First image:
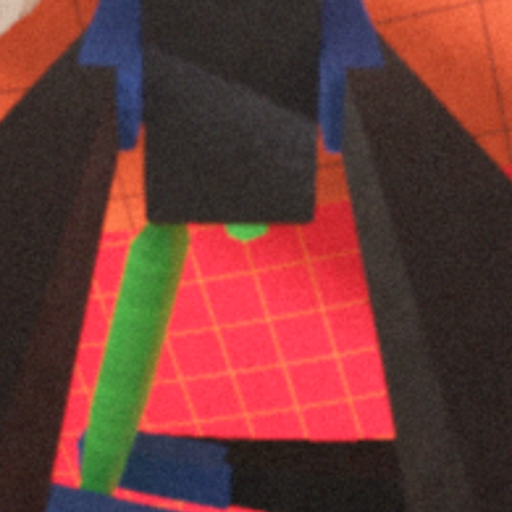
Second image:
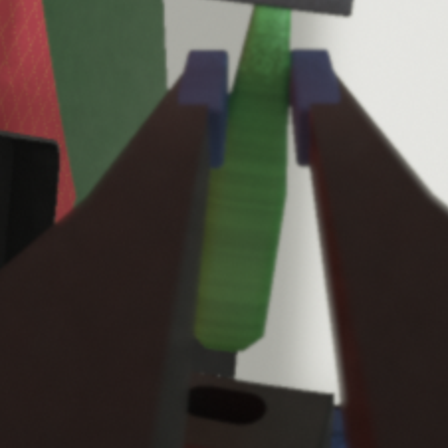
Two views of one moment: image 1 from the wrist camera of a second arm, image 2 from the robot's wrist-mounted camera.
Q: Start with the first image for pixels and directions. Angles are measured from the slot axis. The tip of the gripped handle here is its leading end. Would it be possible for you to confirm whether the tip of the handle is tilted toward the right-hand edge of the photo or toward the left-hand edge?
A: It is tilted toward the right-hand edge.

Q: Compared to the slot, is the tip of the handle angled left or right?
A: Right.

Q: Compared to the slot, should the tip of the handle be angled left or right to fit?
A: Left.

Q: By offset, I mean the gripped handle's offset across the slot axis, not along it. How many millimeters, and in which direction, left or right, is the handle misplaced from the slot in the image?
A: 7.9 mm, left

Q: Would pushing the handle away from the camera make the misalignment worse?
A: Yes

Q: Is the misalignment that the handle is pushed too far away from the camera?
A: Yes

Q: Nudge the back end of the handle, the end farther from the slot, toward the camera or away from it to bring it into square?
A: Away from it

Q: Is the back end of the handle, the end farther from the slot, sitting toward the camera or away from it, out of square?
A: Toward the camera
